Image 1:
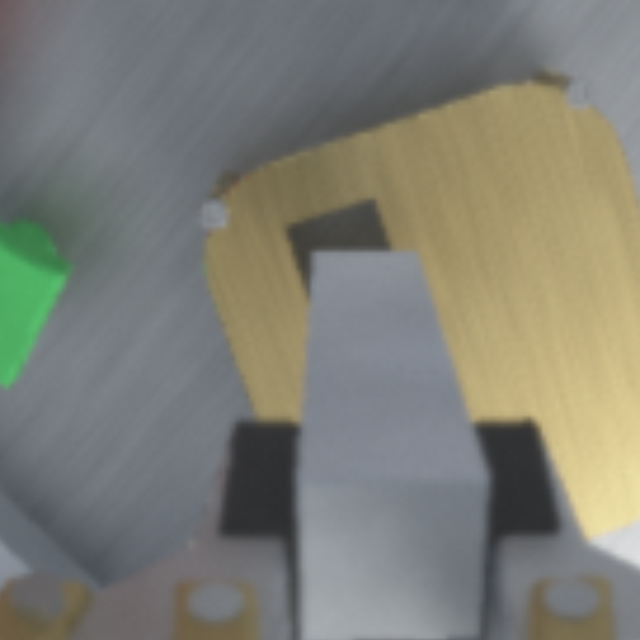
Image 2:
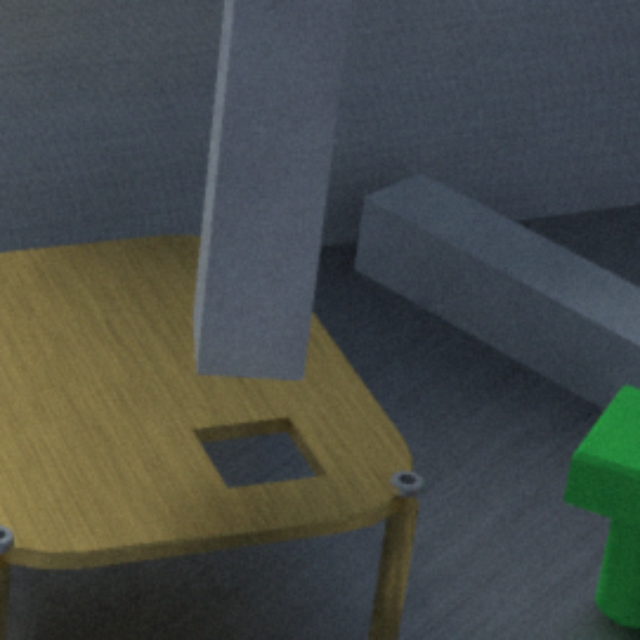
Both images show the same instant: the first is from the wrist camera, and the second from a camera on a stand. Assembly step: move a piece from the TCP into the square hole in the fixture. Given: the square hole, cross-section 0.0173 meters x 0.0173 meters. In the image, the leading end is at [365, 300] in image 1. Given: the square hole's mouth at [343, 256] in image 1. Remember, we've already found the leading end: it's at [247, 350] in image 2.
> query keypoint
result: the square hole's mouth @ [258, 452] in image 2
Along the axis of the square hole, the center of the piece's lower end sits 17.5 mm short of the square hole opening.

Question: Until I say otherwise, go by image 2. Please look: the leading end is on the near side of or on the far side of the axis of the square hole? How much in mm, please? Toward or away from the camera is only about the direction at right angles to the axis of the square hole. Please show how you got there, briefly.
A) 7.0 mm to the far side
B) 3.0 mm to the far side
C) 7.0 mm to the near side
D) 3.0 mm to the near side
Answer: Image 2: leading end at [247, 350], square hole at [258, 452]
Image 1: leading end at [365, 300], square hole at [343, 256]
Let g be the gap along the axis, d the offset away from image 2's camera, and s the offset to the right in image 2
s ≈ -3.8 mm
In image 2 it looks 16.1 mm out along the axis: 0.83 g + 0.56 d = 16.1
In image 1 it looks 7.4 mm out along the axis: 0.23 g + 0.96 d - 0.14 s = 7.4
Solving: g = 17.4 mm, d = 3.0 mm
So: B

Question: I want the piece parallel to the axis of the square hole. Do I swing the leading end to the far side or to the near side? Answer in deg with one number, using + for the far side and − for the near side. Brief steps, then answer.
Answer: If it were straight, the piece would be seen about 58° from end-on
It's seen about 58° from end-on
Its tail end leans 58 - 58 = 0°
So: 0

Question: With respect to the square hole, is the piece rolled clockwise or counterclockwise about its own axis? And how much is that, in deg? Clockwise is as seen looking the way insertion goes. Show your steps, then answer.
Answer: Across its leading end, its midline runs from [194, 347] to [299, 353]
Matched to the square hole, that would run from [197, 356] to [296, 344]
So it's rolled about 18° clockwise
So: 18° clockwise

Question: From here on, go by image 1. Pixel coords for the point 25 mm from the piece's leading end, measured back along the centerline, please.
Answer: [370, 345]

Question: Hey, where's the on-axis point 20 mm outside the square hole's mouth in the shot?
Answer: [344, 284]

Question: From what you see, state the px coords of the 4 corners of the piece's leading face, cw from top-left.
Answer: [313, 250], [416, 249], [416, 348], [314, 349]

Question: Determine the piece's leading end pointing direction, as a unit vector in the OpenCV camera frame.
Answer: [-0.02, -0.05, 1.00]

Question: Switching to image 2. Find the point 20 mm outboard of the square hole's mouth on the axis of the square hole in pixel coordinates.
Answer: [270, 349]

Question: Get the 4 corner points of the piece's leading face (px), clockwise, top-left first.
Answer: [192, 319], [296, 325], [303, 382], [196, 376]

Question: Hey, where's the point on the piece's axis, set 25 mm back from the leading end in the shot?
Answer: [262, 216]

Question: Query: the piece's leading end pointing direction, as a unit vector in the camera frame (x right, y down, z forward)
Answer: [-0.04, 0.84, 0.54]

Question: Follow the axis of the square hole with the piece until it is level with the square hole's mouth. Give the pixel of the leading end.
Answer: [236, 439]

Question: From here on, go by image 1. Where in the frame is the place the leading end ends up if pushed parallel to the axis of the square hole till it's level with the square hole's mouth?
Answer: [362, 274]
